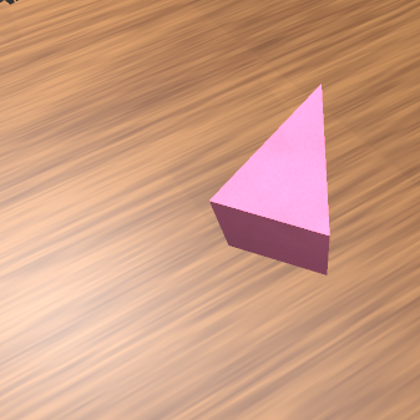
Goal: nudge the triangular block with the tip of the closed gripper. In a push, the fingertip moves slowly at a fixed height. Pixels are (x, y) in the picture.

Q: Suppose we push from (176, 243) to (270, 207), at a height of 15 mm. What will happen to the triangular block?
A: It slides along with almost no turn.
